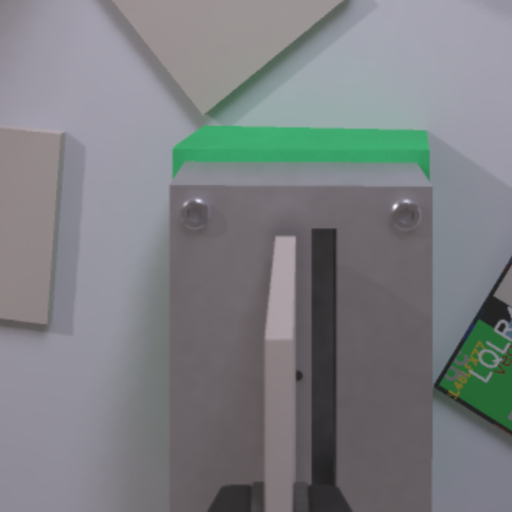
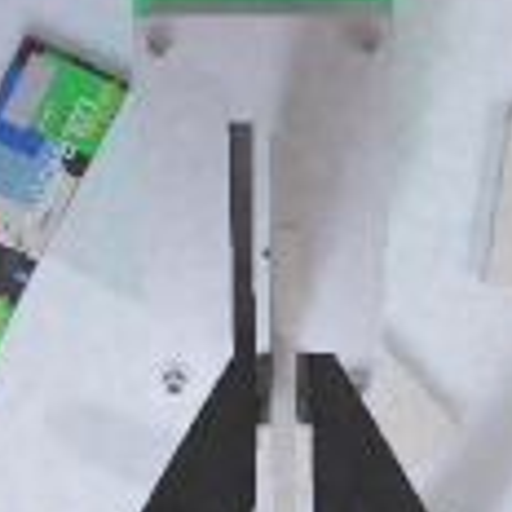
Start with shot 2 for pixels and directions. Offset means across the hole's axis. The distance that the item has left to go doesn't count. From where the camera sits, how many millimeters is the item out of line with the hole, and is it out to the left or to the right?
7.8 mm, to the right
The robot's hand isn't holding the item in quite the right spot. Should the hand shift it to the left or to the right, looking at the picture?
It should shift it to the left.
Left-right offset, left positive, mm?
-7.8 mm
